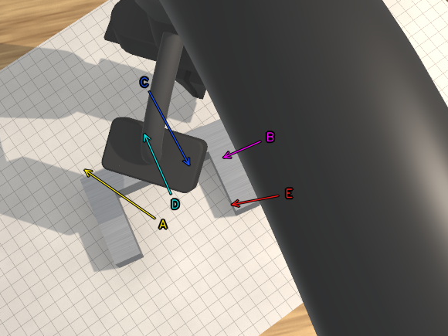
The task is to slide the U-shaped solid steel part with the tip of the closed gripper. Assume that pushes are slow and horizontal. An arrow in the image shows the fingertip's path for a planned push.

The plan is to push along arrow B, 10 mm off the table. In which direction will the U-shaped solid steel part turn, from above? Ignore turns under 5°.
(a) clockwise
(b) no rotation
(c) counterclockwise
b
